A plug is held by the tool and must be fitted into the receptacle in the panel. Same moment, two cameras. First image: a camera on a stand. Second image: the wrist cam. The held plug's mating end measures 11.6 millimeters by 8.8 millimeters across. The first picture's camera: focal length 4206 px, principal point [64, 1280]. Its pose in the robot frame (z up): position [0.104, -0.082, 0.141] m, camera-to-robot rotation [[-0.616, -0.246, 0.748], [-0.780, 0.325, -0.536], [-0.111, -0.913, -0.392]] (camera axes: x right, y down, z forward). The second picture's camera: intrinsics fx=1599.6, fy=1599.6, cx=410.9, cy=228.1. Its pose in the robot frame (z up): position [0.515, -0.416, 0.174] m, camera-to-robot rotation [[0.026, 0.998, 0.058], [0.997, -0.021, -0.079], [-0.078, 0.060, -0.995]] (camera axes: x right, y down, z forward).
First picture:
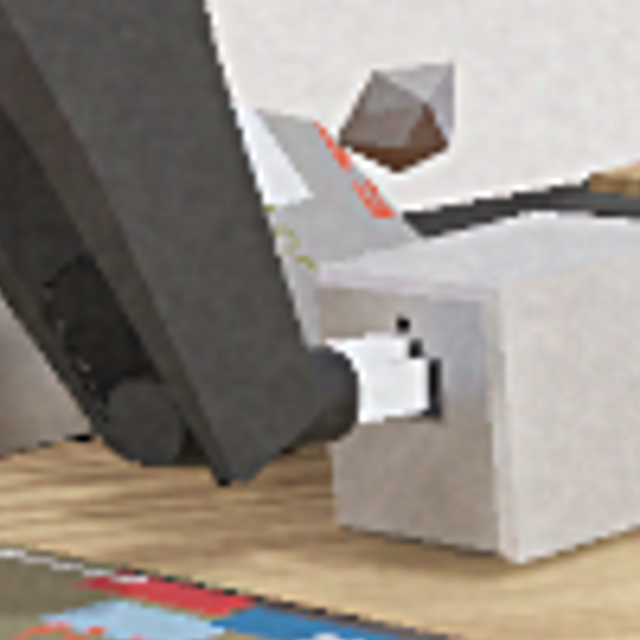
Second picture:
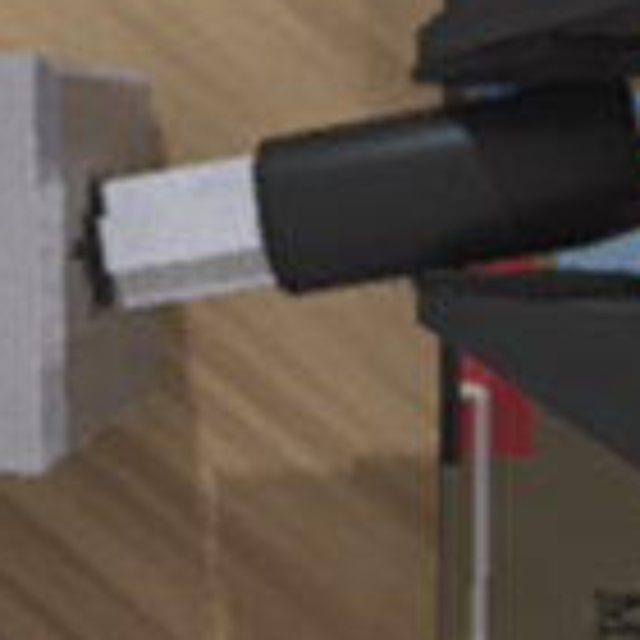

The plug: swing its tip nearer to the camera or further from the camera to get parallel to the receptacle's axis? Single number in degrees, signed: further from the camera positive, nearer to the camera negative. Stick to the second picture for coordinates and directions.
-7
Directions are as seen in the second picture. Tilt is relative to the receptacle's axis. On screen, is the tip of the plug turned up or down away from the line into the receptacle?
down
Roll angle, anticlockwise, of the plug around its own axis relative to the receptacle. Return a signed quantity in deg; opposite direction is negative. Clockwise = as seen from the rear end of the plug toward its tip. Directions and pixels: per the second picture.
-3
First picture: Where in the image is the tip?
[392, 379]
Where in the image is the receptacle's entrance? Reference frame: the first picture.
[408, 388]
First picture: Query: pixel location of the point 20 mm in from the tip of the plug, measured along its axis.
[295, 396]
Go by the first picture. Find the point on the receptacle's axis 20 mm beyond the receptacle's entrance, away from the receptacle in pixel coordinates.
[294, 420]
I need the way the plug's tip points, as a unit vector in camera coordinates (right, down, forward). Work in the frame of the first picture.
[0.68, -0.26, 0.68]
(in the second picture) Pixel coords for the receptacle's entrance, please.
[101, 243]
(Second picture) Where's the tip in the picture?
[124, 245]
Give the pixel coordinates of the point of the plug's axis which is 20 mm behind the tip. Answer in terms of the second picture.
[327, 209]
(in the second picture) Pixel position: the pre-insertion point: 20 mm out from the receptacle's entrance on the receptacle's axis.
[308, 243]
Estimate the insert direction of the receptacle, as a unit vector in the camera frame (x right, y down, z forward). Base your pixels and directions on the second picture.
[-1.00, 0.00, 0.08]
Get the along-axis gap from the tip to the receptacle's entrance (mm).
3
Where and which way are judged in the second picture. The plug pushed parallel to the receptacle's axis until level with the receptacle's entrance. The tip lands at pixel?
[96, 245]
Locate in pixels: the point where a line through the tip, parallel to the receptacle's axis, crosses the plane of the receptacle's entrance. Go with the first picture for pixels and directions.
[407, 375]
